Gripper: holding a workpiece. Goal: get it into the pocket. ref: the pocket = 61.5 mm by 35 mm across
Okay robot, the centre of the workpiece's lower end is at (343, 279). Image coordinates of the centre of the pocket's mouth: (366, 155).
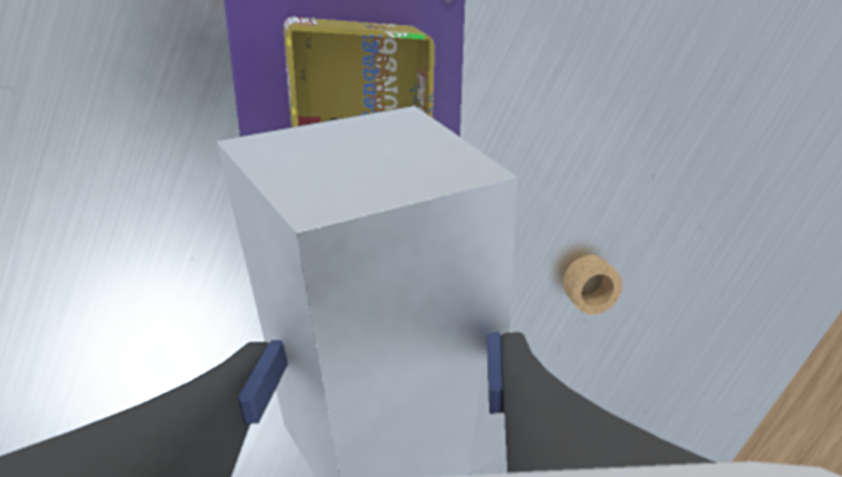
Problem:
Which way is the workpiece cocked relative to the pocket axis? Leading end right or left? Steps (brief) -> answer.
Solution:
Leading end at (343, 279)
30 mm back along its center line: (422, 368)
If it were straight, that would be at (364, 358)
The difference has a component of 49.6 px right
At about 6.51 px/mm, that's 49.6 / 6.51 = 7.6 mm
Its rear end leans asin(7.6 / 30) = 15° that way, so its leading end points left
So: Left
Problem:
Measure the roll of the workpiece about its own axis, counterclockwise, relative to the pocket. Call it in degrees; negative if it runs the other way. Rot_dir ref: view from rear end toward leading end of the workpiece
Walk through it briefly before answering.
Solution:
Across its leading end, its midline runs from (255, 305) to (422, 256)
Matched to the pocket, that would run from (254, 297) to (422, 264)
So it's rolled about 6° counterclockwise
So: 6
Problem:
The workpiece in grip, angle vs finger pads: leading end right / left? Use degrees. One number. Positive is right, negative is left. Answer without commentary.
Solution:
-32
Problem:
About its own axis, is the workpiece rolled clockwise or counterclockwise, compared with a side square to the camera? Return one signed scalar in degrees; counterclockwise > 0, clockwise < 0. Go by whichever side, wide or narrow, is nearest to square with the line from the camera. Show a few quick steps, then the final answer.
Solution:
Across its leading end, its midline runs from (255, 305) to (422, 256)
Square to the camera, that would run from (274, 336) to (411, 224)
So it's rolled about 28° clockwise
So: -28
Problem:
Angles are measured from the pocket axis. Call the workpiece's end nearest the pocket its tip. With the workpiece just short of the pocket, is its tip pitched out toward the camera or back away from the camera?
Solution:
Out toward the camera
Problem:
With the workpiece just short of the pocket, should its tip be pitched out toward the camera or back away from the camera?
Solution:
Back away from the camera
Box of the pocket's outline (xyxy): [290, 30, 430, 261]
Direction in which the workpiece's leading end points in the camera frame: [-0.59, -0.55, 0.59]
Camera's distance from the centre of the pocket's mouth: 20.9 cm
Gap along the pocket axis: 77.4 mm
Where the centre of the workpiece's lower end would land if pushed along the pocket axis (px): (314, 166)
